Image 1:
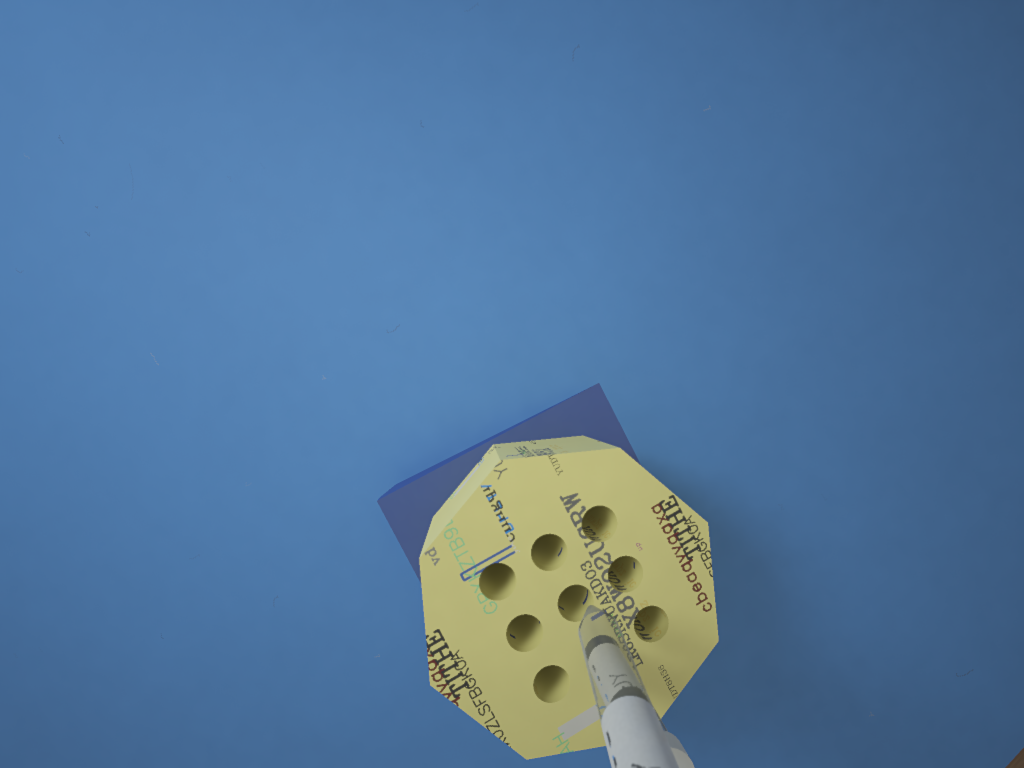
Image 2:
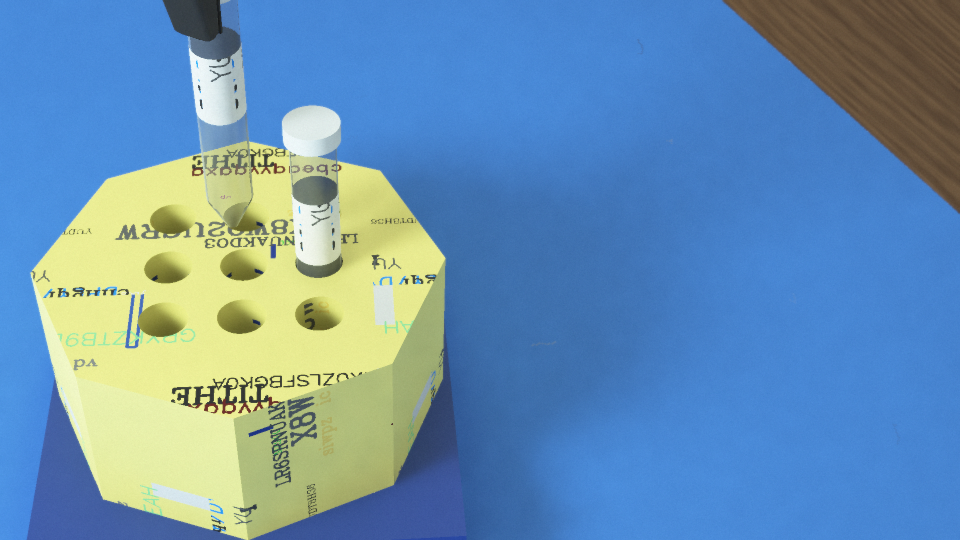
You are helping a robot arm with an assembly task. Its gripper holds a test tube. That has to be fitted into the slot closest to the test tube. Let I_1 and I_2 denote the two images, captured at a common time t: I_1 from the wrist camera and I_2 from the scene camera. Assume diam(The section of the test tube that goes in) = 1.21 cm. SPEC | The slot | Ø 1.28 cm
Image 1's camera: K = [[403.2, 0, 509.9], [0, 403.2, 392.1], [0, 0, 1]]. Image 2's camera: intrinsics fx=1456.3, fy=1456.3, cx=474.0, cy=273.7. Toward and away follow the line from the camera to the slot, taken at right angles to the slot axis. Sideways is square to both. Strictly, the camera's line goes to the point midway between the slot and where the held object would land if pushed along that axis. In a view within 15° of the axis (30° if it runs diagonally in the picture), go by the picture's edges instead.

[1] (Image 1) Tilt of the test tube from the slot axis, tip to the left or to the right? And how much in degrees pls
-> 7 degrees right
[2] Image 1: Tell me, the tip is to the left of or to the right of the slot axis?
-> Right
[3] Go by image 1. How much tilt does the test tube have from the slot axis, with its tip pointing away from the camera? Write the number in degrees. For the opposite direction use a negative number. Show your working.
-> Tip at (591, 609)
30 mm back along its center line: (616, 682)
If it were straight, that would be at (627, 673)
The difference has a component of 2.0 px further from the camera
At about 4.0 px/mm, that's 2.0 / 4.0 = 0.5 mm
Its rear end leans asin(0.5 / 30) = 1° that way, so its tip points nearer to the camera
Answer: -1
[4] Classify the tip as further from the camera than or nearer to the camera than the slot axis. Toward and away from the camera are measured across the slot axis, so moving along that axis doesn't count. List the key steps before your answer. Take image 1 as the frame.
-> Image 1: tip at (591, 609), slot at (575, 603)
Image 2: tip at (232, 223), slot at (244, 264)
Let g be the gap along the axis, d the offset away from image 1's camera, and s the offset to the right in image 1
s ≈ 3.6 mm
In image 1 it looks 3.8 mm out along the axis: 0.5 g + 0.87 d - 0.02 s = 3.8
In image 2 it looks 11.2 mm out along the axis: 0.75 g - 0.06 d + 0.66 s = 11.2
Solving: g = 11.6 mm, d = -2.2 mm
Answer: Nearer
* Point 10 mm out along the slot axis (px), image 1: (583, 618)
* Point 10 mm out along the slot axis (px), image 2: (241, 236)
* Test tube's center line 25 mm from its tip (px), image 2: (226, 156)
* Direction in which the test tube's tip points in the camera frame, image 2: [-0.06, 0.65, 0.75]
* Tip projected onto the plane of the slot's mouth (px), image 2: (236, 256)
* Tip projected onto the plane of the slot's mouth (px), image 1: (581, 592)
